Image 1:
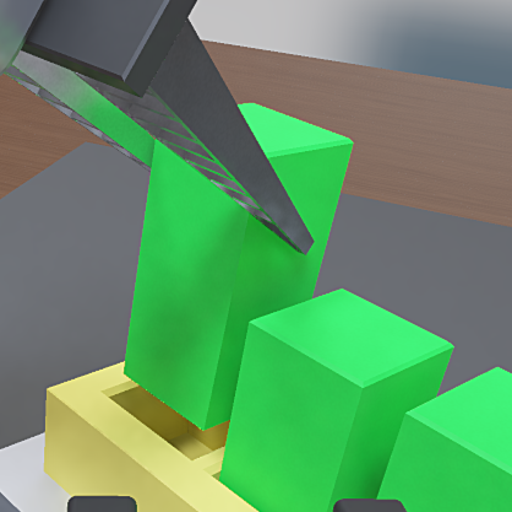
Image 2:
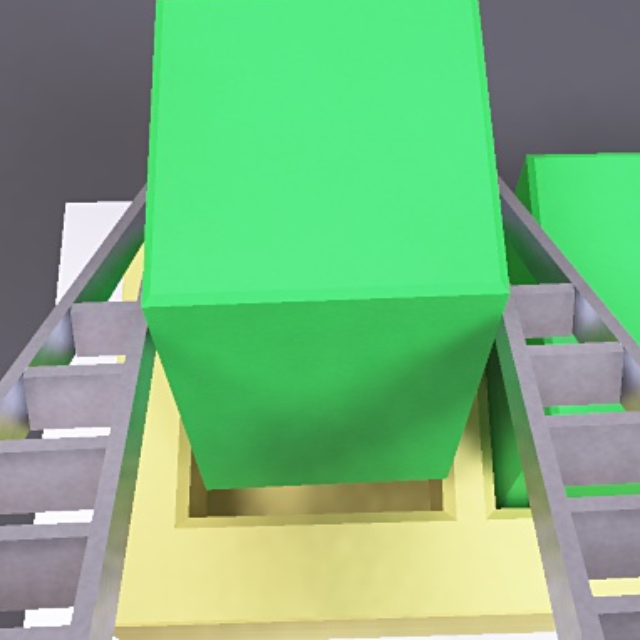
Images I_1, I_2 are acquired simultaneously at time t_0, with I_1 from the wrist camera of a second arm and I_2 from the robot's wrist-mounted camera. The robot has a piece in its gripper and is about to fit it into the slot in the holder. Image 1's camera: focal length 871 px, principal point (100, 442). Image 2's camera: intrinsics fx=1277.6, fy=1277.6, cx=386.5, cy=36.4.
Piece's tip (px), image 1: (203, 387)
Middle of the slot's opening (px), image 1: (195, 403)
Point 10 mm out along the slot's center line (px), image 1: (199, 378)
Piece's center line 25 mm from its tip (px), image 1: (216, 321)
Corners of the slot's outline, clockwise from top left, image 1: (108, 392), (198, 359), (284, 414), (192, 455)
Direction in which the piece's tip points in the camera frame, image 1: [-0.10, 0.81, 0.57]
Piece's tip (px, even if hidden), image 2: (324, 367)
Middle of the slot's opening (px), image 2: (315, 383)
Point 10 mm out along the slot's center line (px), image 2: (314, 367)
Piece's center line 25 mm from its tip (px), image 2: (323, 317)
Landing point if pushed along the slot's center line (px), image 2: (324, 378)
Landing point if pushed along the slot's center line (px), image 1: (200, 404)
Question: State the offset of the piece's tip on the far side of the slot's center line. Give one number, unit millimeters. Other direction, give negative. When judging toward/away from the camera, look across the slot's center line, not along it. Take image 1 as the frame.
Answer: -0.4
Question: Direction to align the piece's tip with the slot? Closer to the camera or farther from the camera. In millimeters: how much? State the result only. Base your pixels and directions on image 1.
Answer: 0.4 mm farther
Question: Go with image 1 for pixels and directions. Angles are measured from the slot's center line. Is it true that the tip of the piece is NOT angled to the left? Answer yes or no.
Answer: no
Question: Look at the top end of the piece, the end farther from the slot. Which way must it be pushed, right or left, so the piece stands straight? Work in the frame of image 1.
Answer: Left
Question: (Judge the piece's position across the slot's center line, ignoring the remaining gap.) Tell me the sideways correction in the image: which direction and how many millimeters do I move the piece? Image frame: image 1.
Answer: Left, 1.7 mm
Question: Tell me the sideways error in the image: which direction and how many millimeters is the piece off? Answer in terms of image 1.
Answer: Right, 1.7 mm
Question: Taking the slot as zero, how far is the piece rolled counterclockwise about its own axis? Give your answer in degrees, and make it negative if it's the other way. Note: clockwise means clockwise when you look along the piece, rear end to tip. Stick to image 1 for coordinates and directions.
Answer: +1
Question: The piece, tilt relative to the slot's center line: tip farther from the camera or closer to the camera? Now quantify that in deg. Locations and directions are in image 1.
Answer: 1° closer
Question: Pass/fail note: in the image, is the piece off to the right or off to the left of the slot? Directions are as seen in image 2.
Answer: Off to the right
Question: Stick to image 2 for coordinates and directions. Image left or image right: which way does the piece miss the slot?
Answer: Image right
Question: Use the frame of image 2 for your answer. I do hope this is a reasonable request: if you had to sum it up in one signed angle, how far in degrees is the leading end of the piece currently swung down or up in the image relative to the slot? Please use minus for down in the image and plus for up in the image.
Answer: -2°
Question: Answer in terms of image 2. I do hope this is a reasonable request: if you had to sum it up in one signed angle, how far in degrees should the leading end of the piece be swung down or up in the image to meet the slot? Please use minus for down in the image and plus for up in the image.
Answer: +2°
